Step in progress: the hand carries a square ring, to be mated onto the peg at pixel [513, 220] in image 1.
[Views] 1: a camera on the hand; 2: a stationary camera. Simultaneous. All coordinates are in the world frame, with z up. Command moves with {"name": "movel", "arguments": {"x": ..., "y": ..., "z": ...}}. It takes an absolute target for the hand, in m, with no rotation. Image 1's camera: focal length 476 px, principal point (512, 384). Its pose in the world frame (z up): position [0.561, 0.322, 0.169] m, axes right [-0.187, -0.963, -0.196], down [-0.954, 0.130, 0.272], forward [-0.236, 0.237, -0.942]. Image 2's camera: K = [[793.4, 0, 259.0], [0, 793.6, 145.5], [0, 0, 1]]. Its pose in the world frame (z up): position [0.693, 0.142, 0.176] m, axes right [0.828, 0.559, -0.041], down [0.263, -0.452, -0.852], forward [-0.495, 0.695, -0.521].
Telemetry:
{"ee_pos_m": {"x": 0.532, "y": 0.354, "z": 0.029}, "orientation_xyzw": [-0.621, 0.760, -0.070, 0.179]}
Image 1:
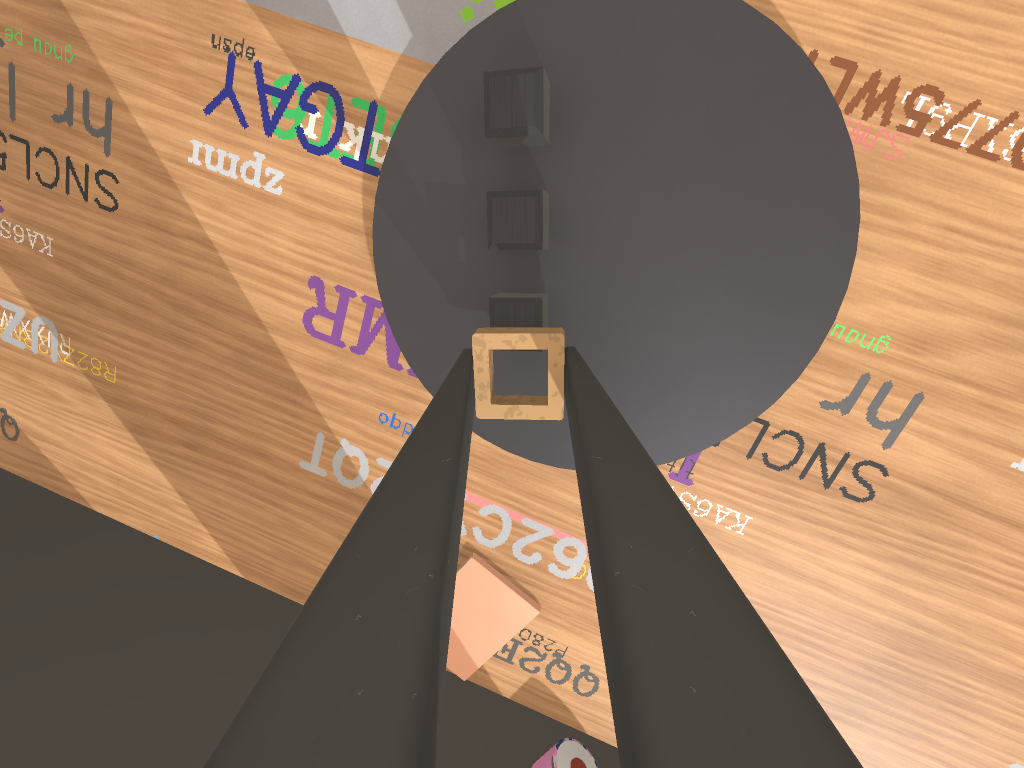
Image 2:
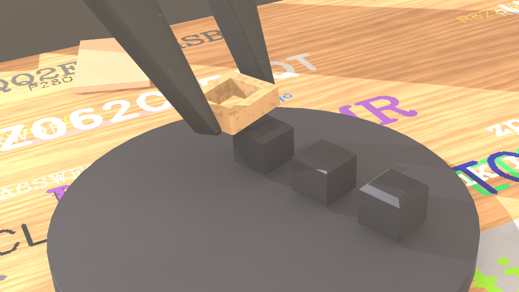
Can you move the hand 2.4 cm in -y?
{"name": "movel", "arguments": {"x": 0.532, "y": 0.330, "z": 0.029}}
